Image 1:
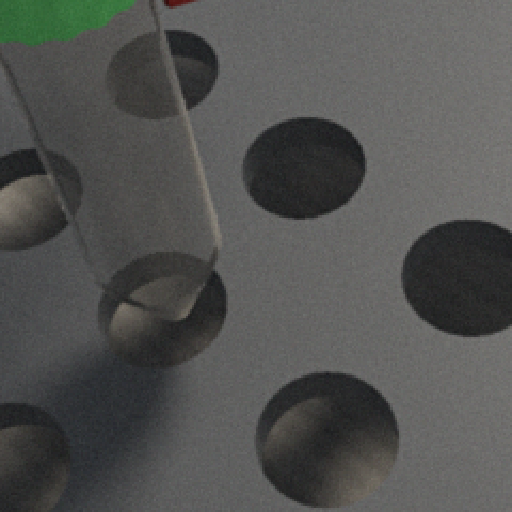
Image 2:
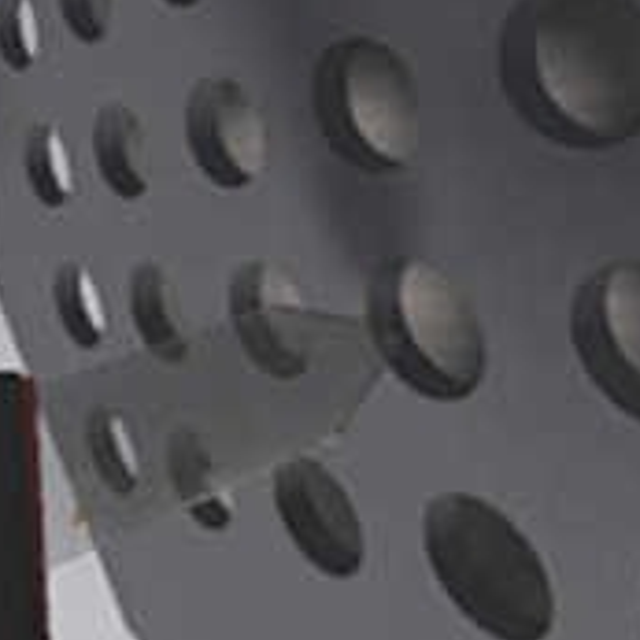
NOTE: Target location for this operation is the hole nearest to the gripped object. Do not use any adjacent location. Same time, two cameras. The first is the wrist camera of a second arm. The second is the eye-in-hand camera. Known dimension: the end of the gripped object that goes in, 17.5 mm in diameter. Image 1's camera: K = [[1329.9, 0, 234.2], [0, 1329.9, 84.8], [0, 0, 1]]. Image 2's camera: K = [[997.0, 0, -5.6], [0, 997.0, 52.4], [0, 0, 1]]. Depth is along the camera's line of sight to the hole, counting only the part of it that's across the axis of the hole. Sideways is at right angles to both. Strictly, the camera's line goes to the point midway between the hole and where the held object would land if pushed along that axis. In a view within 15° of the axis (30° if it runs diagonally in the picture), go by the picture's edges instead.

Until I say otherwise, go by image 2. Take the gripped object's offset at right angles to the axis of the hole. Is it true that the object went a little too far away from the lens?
Yes
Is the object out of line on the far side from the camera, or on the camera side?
On the far side from the camera, 3.2 mm.
